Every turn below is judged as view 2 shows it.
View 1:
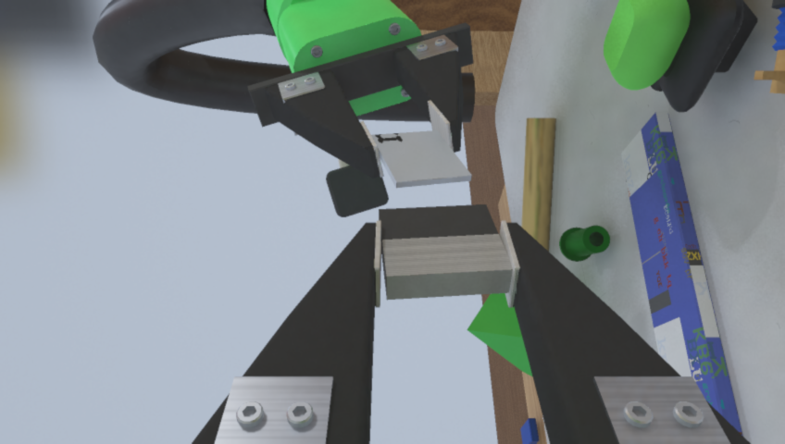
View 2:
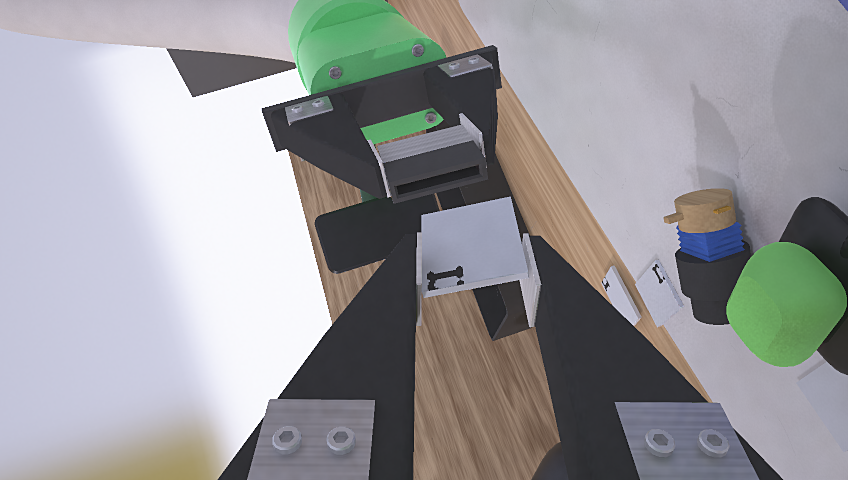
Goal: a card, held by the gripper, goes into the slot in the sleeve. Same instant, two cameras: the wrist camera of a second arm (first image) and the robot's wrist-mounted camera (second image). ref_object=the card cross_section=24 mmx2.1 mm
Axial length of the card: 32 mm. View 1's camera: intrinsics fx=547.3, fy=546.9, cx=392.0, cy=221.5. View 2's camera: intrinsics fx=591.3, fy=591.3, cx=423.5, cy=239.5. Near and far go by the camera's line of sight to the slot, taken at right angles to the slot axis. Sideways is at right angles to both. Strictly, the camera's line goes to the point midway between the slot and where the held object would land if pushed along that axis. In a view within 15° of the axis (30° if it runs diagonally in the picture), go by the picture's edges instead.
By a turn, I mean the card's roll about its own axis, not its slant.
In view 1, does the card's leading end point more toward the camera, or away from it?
toward

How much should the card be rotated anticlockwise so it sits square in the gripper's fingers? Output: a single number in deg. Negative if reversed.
-15

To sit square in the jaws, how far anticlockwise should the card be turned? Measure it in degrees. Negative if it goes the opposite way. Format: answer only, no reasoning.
-15
